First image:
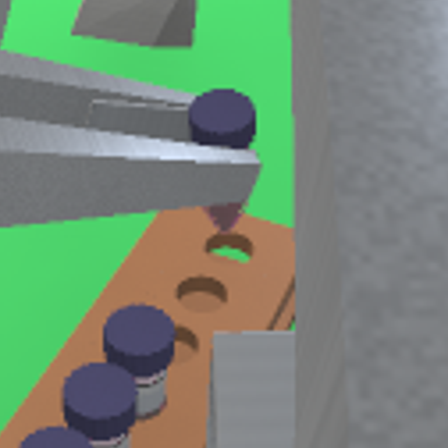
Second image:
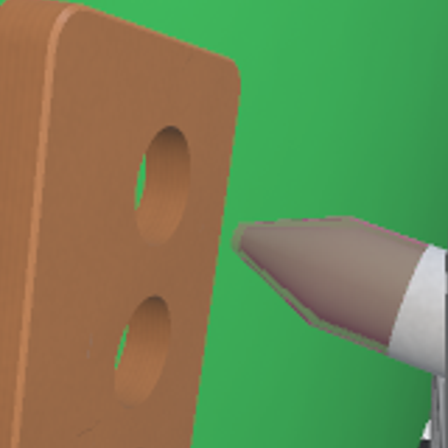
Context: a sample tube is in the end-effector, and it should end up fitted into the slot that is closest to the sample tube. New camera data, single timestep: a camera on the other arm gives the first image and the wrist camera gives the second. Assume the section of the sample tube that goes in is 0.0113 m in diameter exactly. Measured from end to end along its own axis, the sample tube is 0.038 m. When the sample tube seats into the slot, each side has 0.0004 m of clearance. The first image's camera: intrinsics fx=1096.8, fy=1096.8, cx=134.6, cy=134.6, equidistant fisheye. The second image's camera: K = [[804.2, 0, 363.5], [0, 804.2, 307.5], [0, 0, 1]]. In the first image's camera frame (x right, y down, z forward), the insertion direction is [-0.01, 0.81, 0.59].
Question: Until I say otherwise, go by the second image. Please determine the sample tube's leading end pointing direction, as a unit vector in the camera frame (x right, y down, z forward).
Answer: [-0.92, -0.35, 0.16]
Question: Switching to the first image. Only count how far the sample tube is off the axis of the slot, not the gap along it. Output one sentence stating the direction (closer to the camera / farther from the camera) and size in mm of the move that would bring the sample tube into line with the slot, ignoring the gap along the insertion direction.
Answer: Move it 3.0 mm farther from the camera.
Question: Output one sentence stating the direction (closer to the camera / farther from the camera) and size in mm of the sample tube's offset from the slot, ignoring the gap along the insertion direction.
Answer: The sample tube is 3.0 mm closer to the camera.
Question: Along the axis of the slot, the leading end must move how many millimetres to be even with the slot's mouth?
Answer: 8.5 mm
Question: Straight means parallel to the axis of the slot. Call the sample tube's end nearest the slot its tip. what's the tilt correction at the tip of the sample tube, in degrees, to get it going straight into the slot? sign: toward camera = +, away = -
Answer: +7.5°
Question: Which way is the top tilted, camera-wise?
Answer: Toward the camera.
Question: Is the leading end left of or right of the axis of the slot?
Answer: Left
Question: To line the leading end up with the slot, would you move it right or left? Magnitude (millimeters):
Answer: Right, 1.5 mm
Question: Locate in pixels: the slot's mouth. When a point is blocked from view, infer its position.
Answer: [229, 248]
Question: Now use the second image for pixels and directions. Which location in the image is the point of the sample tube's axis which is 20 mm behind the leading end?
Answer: [425, 306]
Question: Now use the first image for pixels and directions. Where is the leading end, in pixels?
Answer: [224, 229]
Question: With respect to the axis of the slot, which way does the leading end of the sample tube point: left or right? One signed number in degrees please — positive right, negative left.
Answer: 3.9
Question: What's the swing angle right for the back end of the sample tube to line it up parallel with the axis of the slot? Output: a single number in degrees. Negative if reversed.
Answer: 3.9
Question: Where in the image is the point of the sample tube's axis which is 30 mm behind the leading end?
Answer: [222, 137]
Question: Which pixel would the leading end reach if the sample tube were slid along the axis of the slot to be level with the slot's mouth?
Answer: [222, 256]
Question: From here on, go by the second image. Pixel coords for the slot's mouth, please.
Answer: [164, 187]
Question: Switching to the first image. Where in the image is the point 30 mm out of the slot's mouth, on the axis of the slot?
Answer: [237, 149]
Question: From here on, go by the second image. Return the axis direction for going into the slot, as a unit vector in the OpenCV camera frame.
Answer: [-0.96, -0.21, 0.16]
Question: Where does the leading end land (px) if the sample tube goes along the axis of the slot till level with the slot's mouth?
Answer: [158, 219]
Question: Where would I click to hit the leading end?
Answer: [237, 236]
